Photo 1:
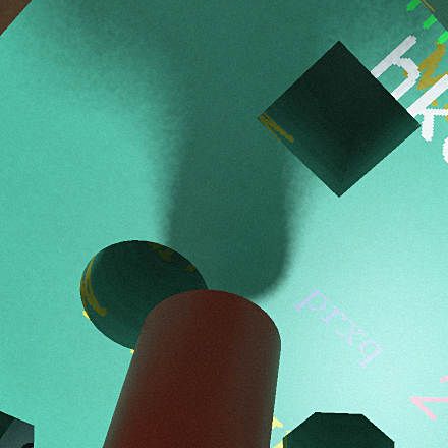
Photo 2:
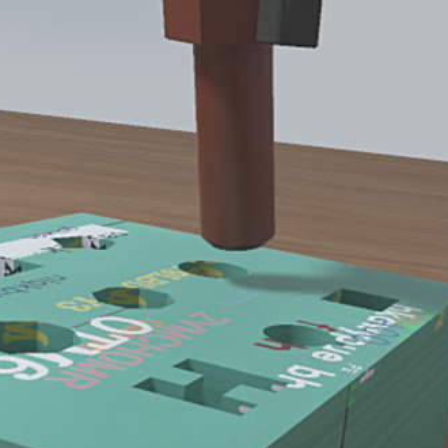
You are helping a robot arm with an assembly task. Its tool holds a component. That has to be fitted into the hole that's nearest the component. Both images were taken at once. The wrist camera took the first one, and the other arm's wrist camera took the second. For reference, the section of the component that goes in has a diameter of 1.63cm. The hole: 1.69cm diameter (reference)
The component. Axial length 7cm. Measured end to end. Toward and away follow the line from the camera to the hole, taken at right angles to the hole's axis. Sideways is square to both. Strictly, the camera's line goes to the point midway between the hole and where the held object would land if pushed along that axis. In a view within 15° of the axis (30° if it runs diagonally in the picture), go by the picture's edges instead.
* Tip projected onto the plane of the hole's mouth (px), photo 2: [234, 281]
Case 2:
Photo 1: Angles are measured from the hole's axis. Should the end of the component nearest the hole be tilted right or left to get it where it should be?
right
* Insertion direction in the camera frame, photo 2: [-0.10, 0.96, 0.27]
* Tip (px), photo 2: [238, 242]
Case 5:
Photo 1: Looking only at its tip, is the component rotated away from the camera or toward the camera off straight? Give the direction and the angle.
Toward the camera, 6°
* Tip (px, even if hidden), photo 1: [214, 332]
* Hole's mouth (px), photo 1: [145, 298]
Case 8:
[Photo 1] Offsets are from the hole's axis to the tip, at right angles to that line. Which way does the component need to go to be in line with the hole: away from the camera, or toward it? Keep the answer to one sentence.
It needs to go away from the camera.
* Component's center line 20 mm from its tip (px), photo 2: [235, 151]
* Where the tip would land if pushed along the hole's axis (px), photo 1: [230, 295]
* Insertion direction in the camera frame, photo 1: [0.00, -0.41, 0.91]
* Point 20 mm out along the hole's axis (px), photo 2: [222, 183]
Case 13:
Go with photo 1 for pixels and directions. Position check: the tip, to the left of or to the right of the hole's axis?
Right
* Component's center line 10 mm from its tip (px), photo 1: [200, 392]
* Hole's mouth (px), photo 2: [214, 269]
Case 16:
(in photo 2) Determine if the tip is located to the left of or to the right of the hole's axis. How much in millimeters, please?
4.8 mm right
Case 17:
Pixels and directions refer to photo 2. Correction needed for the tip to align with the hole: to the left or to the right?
Left
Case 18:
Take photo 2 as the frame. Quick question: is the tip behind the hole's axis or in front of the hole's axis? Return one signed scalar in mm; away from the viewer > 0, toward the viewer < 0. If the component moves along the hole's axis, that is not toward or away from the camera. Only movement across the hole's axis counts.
-10.1
